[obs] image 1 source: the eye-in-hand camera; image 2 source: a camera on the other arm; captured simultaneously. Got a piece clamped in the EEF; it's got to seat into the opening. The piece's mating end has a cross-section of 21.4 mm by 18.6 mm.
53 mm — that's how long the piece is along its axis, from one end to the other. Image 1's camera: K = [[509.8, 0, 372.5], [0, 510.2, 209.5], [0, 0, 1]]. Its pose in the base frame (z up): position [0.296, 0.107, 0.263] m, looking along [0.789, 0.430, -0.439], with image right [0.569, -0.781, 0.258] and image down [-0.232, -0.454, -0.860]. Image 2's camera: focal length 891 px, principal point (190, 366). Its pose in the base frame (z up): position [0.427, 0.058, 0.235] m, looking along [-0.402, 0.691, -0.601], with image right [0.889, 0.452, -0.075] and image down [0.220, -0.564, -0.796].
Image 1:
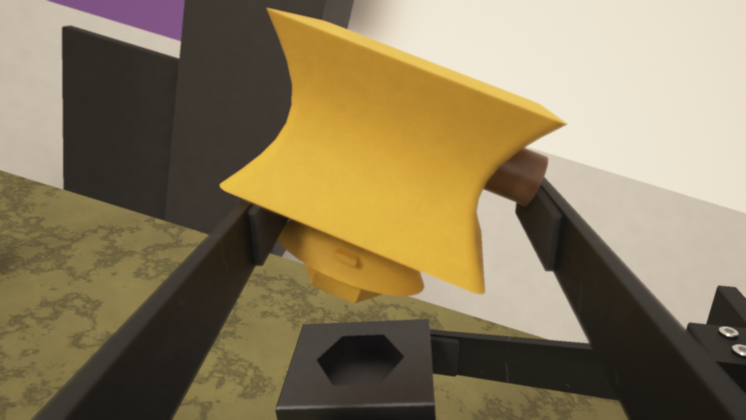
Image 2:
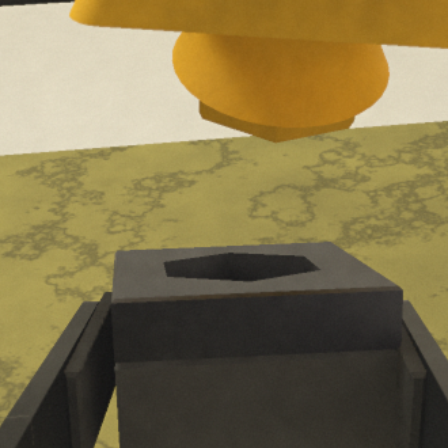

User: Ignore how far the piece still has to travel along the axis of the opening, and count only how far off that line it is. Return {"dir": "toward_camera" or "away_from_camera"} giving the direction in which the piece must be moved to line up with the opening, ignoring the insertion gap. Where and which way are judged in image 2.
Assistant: {"dir": "toward_camera"}

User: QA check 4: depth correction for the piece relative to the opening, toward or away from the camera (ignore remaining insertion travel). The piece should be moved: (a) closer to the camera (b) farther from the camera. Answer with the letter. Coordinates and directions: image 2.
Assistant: a

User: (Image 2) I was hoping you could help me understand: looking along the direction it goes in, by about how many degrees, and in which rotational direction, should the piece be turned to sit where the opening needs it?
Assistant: 7.5° counterclockwise

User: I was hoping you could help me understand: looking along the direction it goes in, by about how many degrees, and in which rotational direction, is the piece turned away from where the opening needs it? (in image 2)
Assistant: 7.5° clockwise

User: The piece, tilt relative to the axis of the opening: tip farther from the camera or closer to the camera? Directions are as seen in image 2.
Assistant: Farther

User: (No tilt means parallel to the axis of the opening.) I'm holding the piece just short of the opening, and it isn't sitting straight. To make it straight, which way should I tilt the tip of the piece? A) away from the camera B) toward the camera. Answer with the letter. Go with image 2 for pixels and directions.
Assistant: B

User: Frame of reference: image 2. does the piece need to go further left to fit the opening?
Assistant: yes
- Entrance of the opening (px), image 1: (360, 358)
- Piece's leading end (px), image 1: (342, 278)
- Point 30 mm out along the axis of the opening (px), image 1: (346, 247)
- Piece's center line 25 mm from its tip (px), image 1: (377, 185)
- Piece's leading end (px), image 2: (274, 105)
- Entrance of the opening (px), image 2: (238, 265)
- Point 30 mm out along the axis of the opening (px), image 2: (234, 13)
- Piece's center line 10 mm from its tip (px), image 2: (283, 24)
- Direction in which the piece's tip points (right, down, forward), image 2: [-0.04, 0.76, 0.65]
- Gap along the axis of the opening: 19 mm
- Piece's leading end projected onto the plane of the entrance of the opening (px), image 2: (275, 260)
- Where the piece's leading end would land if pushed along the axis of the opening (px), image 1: (351, 345)
